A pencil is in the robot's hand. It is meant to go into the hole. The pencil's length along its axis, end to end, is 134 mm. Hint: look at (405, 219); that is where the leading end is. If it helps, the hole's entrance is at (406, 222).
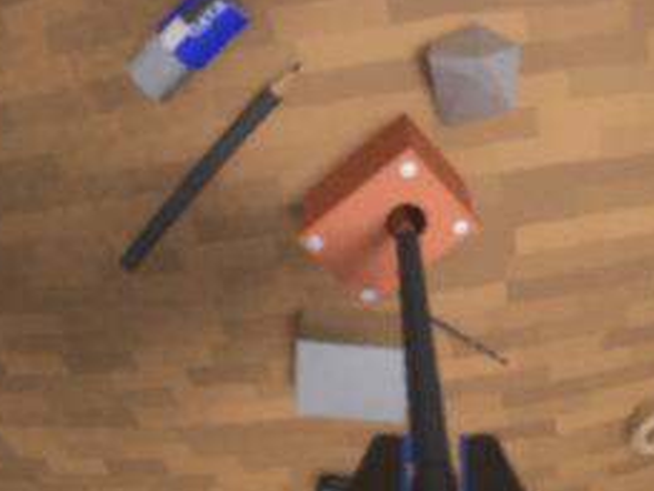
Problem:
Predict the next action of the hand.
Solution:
It's lined up and straight, so slide it straight in.
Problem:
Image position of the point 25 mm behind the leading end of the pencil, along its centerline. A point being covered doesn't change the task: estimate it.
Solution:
(409, 252)
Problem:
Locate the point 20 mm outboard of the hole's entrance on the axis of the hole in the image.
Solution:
(408, 248)
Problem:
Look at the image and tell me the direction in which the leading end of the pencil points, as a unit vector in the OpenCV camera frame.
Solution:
[-0.09, -0.37, 0.92]
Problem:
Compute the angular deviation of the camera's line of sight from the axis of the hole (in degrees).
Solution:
26
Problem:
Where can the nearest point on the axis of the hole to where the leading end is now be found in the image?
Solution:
(406, 224)
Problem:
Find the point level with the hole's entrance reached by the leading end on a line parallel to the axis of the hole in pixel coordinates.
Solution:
(405, 218)
